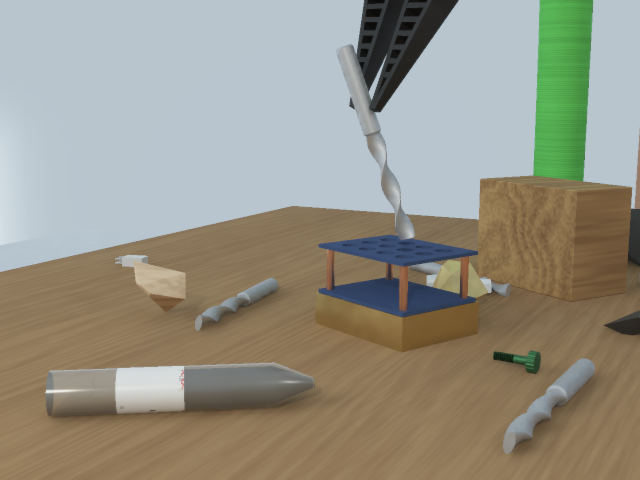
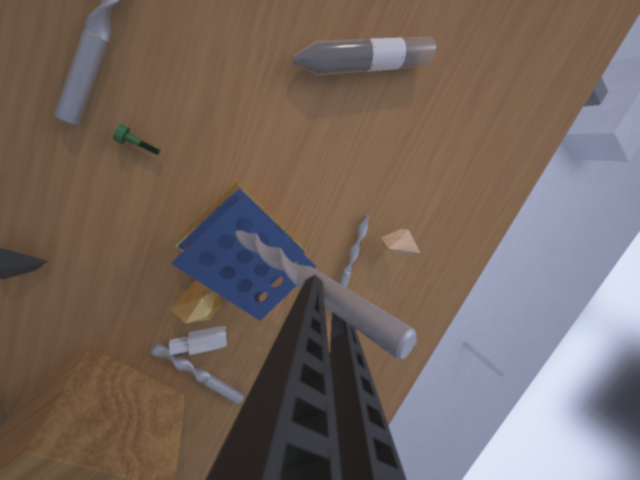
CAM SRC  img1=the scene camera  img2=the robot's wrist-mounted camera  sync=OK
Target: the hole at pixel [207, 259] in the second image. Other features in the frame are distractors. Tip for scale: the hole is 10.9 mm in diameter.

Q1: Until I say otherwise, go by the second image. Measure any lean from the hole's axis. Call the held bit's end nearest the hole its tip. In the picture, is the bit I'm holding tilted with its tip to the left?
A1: Yes

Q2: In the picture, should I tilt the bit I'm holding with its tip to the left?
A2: No

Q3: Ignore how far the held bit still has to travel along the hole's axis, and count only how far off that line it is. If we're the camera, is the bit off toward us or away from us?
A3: toward us

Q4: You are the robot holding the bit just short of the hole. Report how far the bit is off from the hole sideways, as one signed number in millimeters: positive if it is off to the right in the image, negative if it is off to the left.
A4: +22.3 mm

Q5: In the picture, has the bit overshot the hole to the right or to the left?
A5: It has overshot to the right.
